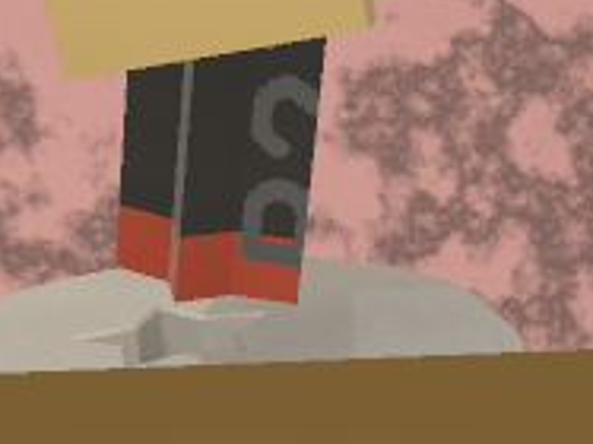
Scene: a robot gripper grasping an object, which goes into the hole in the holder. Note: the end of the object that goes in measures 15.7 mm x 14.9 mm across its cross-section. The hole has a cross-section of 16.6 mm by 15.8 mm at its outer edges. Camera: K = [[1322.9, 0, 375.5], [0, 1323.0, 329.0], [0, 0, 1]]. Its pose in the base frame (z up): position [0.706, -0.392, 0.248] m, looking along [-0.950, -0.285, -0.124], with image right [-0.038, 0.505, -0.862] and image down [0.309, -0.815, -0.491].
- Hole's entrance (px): (176, 333)
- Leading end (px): (217, 277)
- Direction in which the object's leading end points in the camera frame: [-0.12, 0.94, 0.31]
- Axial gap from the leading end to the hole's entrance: 5.8 mm
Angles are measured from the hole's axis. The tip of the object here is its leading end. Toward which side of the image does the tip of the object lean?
Left
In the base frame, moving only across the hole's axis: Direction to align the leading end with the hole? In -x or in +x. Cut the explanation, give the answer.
-x
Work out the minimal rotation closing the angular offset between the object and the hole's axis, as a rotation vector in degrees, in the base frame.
[9, 0, 0]
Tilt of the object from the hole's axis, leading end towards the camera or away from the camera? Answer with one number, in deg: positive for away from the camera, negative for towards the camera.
2
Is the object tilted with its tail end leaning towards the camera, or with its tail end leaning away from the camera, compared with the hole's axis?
Towards
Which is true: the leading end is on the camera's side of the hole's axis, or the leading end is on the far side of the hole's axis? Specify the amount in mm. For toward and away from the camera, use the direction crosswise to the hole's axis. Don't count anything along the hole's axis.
4.5 mm to the camera's side
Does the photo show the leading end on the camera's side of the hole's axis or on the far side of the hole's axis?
Camera's side
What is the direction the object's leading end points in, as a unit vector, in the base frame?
[0.00, -0.92, -0.40]
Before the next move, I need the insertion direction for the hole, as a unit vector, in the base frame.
[0.00, -0.84, -0.54]
